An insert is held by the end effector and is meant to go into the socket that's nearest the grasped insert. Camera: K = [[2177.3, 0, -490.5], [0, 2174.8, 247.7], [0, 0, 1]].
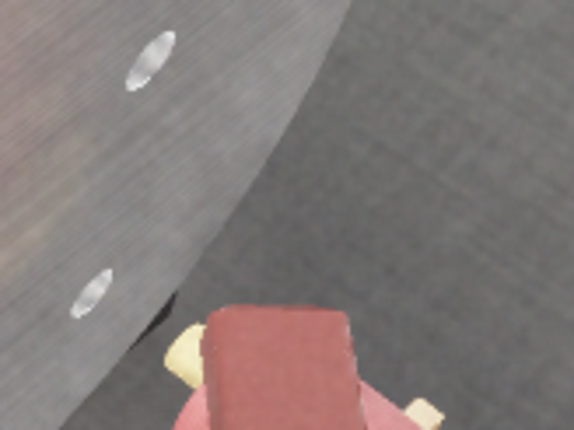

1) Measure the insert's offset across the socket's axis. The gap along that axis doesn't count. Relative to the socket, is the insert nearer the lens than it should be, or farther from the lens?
Nearer

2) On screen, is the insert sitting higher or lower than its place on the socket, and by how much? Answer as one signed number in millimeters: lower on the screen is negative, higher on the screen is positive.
+1.7 mm
